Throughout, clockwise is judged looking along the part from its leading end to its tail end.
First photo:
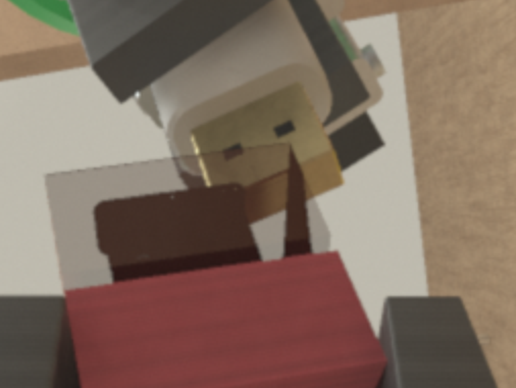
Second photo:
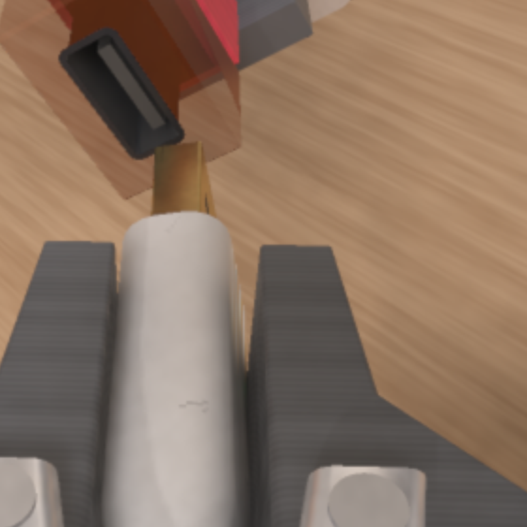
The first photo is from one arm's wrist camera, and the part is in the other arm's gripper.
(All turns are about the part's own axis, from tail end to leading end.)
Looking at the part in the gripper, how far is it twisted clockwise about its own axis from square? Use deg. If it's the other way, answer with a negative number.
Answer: 11
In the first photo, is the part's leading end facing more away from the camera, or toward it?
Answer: Toward
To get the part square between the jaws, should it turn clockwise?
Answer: No
